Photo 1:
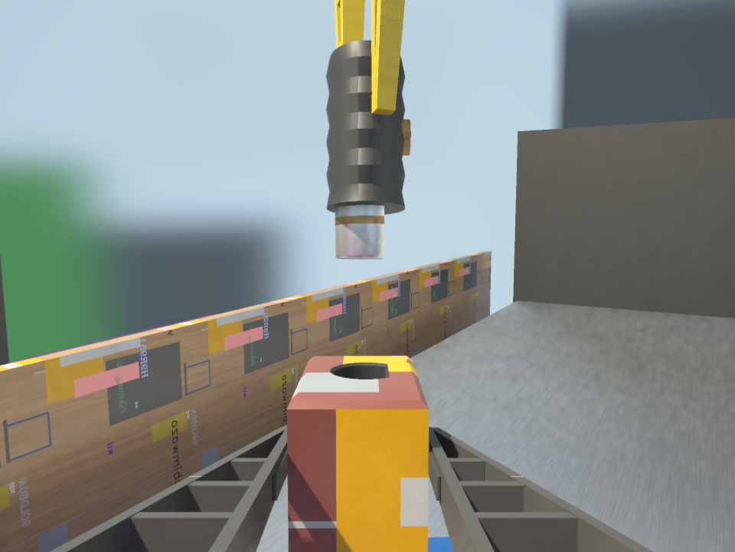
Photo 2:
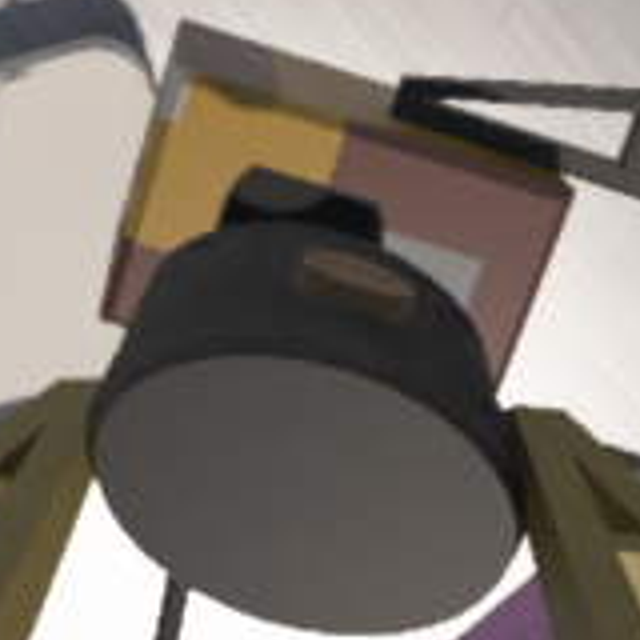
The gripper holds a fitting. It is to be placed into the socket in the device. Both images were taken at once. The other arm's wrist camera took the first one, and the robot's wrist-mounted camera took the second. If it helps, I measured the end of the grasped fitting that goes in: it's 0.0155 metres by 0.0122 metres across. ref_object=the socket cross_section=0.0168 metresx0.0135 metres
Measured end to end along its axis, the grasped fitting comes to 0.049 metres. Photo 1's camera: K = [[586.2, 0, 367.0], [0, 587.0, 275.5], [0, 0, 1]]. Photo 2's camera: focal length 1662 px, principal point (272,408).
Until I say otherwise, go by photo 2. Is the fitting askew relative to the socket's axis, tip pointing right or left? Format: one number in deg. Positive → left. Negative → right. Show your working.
Tip at (318,306)
30 mm back along its center line: (311,407)
If it were straight, that would be at (344,417)
The difference has a component of 32.8 px left
At about 13.29 px/mm, that's 32.8 / 13.29 = 2.5 mm
Its rear end leans asin(2.5 / 30) = 5° that way, so its tip points right
Answer: -5

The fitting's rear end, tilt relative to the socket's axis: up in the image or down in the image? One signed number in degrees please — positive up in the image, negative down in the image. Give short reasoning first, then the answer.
Tip at (318,306)
30 mm back along its center line: (311,407)
If it were straight, that would be at (344,417)
The difference has a component of 9.2 px up in the image
At about 12.54 px/mm, that's 9.2 / 12.54 = 0.7 mm
Its rear end leans asin(0.7 / 30) = 1° that way, so its tip points down in the image
Answer: 1
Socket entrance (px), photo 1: (365,370)
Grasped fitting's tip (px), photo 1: (365,258)
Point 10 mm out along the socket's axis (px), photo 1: (365,331)
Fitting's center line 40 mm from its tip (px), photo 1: (365,99)
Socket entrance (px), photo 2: (300,233)
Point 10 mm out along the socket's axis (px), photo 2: (305,256)
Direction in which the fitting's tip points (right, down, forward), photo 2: [0.04, -0.31, 0.95]
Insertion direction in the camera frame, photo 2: [-0.04, -0.33, 0.94]
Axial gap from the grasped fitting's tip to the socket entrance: 28.5 mm
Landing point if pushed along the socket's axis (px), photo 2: (301,233)
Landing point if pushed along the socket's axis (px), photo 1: (365,370)
